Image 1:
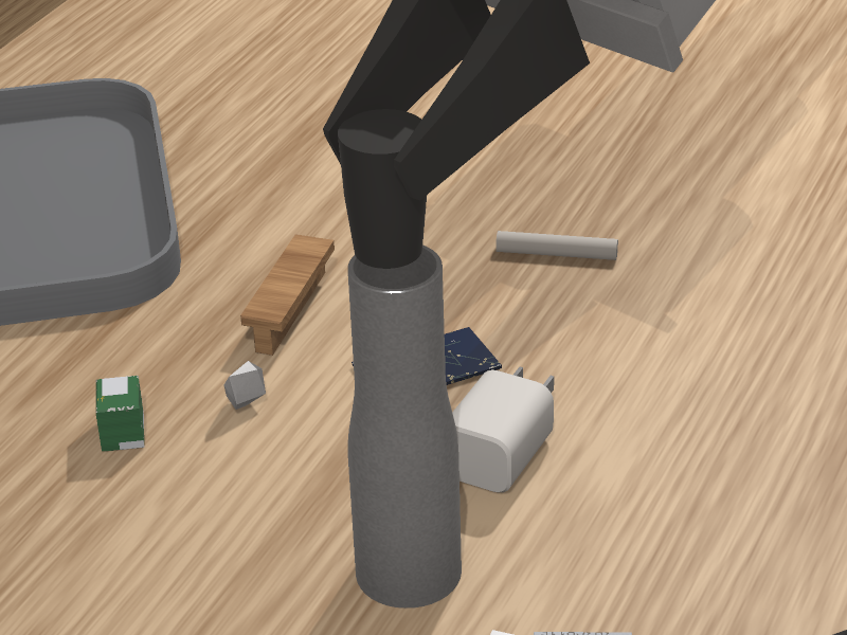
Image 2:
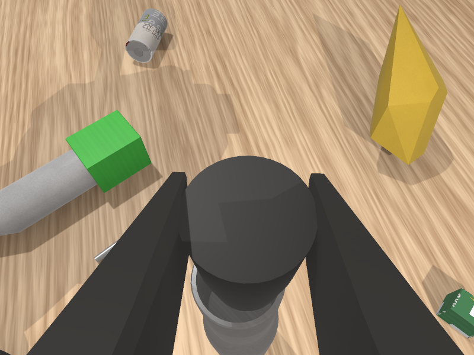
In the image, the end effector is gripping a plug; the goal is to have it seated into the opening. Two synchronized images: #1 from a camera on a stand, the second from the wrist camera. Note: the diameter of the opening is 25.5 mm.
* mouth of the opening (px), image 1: x=394, y=265
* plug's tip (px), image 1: x=388, y=249
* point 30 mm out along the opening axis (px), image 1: x=391, y=180
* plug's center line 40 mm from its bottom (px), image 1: x=382, y=134
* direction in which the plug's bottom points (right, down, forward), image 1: [0.03, 0.82, 0.57]
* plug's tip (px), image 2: x=246, y=273
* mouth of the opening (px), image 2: x=238, y=277
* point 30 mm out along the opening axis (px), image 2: x=235, y=242
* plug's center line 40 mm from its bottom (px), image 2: x=247, y=215
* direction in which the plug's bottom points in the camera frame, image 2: [0.02, 0.52, 0.85]
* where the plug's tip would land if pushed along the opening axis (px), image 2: x=246, y=278
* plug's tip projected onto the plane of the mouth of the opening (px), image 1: x=388, y=262

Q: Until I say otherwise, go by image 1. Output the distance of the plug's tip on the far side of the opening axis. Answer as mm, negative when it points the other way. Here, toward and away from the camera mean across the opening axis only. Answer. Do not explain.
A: +1.9
